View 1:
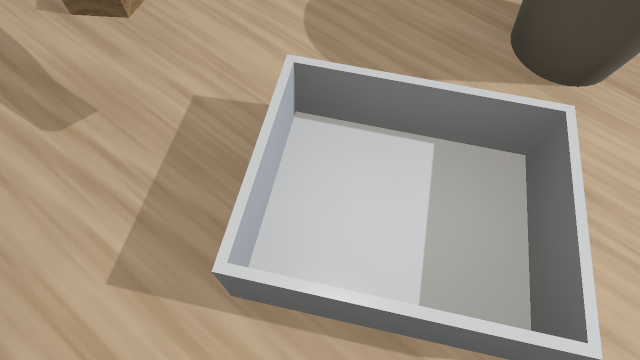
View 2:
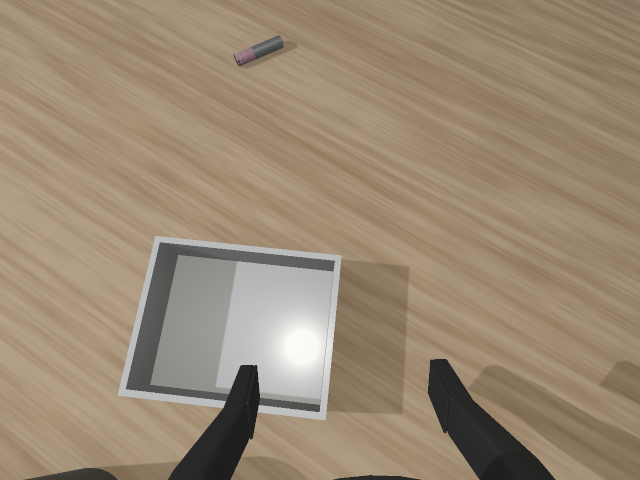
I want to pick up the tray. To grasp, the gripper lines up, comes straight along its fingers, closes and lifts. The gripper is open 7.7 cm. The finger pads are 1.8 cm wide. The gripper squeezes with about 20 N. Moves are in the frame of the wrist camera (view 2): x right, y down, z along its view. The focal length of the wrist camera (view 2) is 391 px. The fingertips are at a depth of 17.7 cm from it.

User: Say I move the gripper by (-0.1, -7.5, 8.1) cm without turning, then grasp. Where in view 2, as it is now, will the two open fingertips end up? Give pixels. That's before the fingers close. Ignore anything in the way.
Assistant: (275, 224) and (392, 220)

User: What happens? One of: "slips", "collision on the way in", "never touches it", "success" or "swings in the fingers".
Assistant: never touches it

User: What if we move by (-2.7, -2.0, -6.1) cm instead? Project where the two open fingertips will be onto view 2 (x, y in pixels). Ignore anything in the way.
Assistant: (136, 387) and (394, 379)

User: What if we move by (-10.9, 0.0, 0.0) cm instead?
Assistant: (18, 381) and (188, 376)
